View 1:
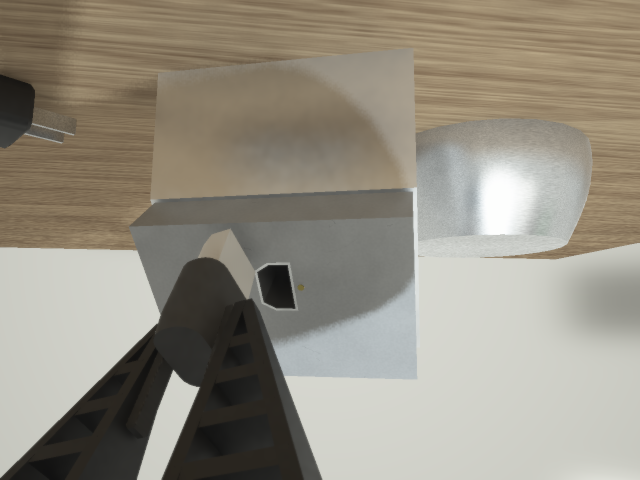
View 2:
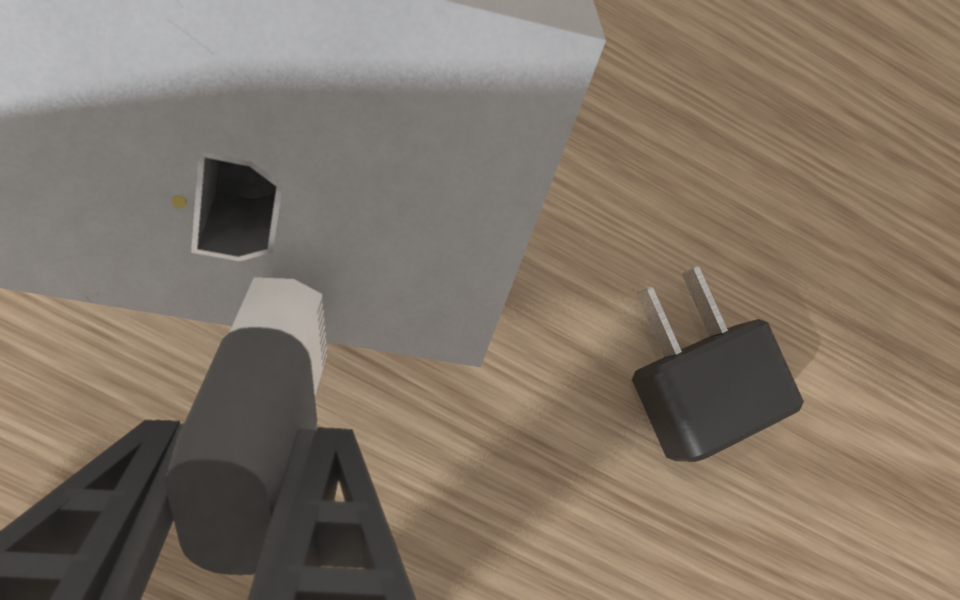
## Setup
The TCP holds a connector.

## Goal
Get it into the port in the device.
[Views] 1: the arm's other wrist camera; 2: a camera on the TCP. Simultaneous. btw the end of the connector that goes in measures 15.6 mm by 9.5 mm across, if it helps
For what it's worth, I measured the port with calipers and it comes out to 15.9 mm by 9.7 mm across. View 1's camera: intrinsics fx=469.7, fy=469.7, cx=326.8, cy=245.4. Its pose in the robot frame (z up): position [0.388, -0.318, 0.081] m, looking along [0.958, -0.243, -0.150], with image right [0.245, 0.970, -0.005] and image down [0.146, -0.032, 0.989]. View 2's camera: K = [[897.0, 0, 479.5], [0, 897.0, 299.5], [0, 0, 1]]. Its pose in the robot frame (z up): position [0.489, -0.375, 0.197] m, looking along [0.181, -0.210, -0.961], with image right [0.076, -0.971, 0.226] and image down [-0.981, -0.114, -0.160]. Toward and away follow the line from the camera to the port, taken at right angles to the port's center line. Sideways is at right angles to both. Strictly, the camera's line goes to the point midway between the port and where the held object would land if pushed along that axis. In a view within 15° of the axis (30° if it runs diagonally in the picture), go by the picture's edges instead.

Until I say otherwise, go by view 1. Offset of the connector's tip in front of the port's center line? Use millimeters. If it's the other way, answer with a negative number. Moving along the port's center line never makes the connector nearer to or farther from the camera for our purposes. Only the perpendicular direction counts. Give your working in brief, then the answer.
View 1: leading end at [228, 255], port at [276, 287]
View 2: leading end at [292, 322], port at [236, 211]
Let g be the gap along the axis, d the offset away from view 1's camera, and s the offset to the right in view 1
s ≈ -16.4 mm
In view 1 it looks -3.3 mm out along the axis: 0.62 g + 0.78 d + 0.07 s = -3.3
In view 2 it looks 13.2 mm out along the axis: 0.61 g - 0.71 d - 0.35 s = 13.2
Solving: g = 4.7 mm, d = -6.5 mm
Final answer: 6.5
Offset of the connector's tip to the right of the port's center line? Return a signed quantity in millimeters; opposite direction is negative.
-16.4
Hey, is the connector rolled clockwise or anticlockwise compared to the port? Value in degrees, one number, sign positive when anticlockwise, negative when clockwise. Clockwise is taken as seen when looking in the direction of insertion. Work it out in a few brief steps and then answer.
Across its leading end, its midline runs from [213, 259] to [243, 250]
Matched to the port, that would run from [211, 256] to [244, 253]
So it's rolled about 14° anticlockwise
Final answer: 14
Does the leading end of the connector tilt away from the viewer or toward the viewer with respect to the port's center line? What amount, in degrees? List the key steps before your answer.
If it were straight, the connector would be seen about 37° from end-on
It's seen about 38° from end-on
Its back end leans 38 - 37 = 1° away from the viewer, so its leading end points toward the viewer
Final answer: Toward, 1°
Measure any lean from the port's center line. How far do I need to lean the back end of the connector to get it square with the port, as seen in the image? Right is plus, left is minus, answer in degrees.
-8°
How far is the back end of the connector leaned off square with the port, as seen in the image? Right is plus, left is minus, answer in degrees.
8°
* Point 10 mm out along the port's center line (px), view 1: [267, 307]
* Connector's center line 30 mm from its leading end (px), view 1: [200, 332]
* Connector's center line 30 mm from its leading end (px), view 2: [240, 471]
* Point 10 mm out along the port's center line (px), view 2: [223, 256]
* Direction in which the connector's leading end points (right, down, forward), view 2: [0.04, -0.57, 0.82]
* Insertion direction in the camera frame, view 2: [-0.03, -0.66, 0.75]
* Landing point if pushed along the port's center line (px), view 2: [296, 300]
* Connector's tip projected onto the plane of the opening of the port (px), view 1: [233, 246]
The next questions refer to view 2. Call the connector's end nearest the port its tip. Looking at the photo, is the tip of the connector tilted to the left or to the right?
To the right.
